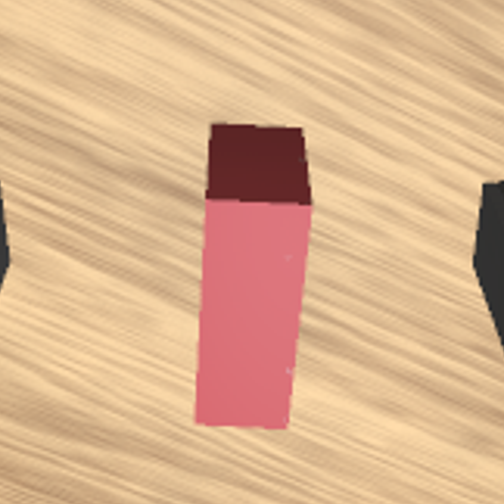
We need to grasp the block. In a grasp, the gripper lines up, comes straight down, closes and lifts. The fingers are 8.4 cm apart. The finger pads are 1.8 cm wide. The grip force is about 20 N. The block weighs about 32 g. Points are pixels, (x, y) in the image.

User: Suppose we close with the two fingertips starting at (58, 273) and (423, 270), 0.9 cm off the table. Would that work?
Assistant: Yes
